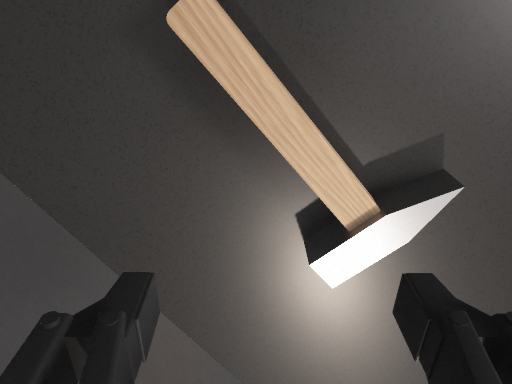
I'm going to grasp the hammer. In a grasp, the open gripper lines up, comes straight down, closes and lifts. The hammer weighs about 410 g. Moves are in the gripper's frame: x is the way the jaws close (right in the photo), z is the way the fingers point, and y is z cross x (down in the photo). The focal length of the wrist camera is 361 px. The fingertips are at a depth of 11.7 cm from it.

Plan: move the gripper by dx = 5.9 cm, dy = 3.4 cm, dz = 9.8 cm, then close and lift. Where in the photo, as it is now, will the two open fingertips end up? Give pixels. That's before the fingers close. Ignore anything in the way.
(297, 221) and (423, 222)

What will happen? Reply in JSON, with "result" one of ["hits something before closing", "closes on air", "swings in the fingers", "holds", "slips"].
{"result": "holds"}
